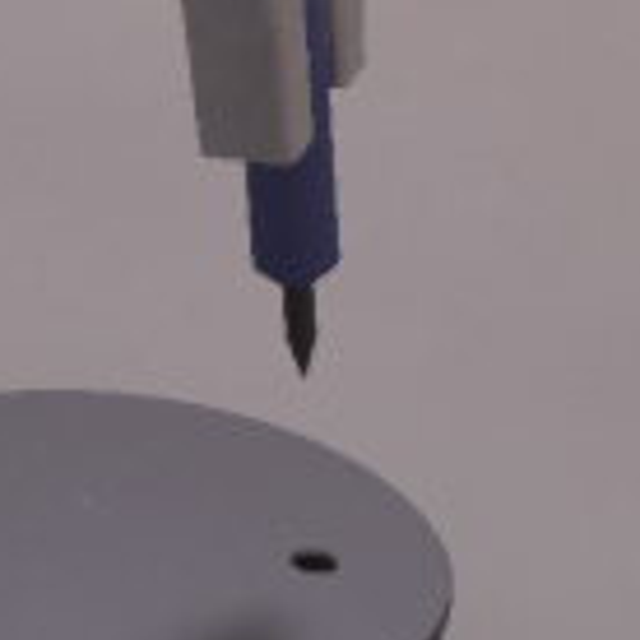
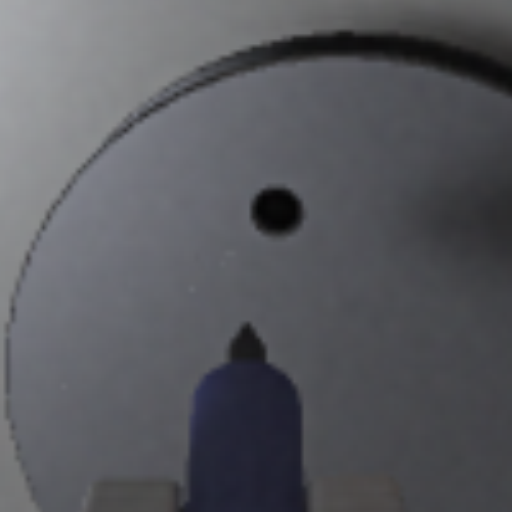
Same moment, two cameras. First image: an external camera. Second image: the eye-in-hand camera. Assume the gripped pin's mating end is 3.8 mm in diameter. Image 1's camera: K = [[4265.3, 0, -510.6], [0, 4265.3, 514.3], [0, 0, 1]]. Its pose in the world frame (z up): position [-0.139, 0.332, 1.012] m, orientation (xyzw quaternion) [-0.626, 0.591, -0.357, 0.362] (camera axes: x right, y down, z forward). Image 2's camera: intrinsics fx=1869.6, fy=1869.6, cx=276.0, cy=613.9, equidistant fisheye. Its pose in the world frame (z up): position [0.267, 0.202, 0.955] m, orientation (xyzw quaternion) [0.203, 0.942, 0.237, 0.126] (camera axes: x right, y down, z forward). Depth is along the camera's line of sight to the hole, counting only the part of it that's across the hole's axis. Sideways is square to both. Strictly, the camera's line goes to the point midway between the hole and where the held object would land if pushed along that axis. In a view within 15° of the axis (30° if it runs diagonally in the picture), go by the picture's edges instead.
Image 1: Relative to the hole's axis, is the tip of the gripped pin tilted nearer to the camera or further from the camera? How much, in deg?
further, 6°
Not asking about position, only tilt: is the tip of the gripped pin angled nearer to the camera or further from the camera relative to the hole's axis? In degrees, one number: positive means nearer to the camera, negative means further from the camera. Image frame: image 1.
-6
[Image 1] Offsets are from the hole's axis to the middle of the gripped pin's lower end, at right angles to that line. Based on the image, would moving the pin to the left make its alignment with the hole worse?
Yes
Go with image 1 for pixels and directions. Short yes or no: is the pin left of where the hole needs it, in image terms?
Yes
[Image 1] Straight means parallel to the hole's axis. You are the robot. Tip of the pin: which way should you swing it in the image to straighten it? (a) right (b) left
b
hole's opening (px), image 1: x=314, y=561
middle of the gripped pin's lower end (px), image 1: x=304, y=376
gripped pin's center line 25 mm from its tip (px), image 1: x=291, y=195
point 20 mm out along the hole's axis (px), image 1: x=332, y=416
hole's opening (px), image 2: x=277, y=212
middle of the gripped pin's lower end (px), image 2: x=247, y=324
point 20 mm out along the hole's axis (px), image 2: x=249, y=271
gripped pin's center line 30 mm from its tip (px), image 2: x=245, y=488
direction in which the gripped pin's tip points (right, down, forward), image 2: [-0.01, -0.61, 0.80]
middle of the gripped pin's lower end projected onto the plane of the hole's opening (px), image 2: x=280, y=246
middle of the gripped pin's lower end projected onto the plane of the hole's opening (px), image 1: x=281, y=554
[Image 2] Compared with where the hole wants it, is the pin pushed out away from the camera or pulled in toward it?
Pushed out
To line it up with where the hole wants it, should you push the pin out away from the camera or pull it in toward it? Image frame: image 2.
Pull in
